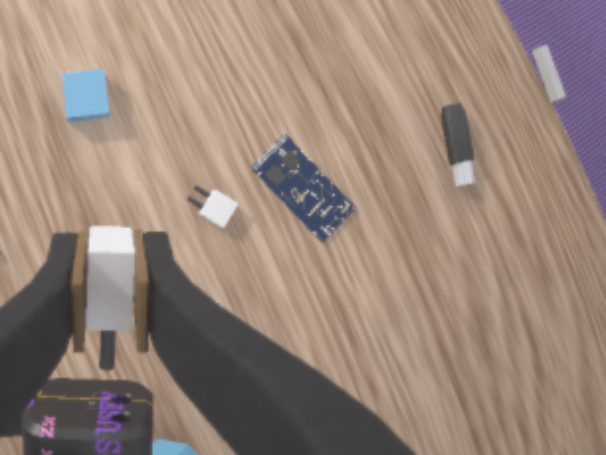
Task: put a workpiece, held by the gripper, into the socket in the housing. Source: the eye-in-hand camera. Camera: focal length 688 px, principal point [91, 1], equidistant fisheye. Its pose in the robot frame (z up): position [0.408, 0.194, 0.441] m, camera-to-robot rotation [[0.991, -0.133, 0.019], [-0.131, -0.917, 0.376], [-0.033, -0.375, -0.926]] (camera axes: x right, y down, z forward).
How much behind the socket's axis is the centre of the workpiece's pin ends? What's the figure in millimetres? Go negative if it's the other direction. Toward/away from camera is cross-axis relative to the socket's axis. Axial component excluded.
1.9
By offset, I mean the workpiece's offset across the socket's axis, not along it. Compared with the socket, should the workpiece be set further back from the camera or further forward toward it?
Further forward
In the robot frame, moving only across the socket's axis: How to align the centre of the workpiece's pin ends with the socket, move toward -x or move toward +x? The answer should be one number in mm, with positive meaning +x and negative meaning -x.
3.0
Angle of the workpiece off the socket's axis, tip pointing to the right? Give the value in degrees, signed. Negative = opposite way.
-2
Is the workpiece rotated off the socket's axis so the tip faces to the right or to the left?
left
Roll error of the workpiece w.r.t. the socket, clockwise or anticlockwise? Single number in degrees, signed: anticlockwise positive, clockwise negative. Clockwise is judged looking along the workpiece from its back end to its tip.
3
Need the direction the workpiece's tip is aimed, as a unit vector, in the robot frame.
[-0.16, -0.93, -0.34]
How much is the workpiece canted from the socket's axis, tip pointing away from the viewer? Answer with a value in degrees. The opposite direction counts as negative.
0
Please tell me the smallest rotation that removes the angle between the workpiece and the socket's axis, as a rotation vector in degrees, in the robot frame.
[0, -1, 2]
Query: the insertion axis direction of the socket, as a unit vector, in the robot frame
[-0.12, -0.93, -0.34]
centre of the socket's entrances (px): [121, 407]
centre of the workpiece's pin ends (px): [106, 358]
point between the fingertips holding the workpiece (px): [110, 260]
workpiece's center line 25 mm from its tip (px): [111, 252]
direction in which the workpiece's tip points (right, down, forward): [-0.03, 1.00, -0.03]
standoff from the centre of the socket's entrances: 11.6 mm
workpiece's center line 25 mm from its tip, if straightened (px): [106, 252]
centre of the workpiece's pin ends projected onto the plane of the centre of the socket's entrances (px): [107, 403]
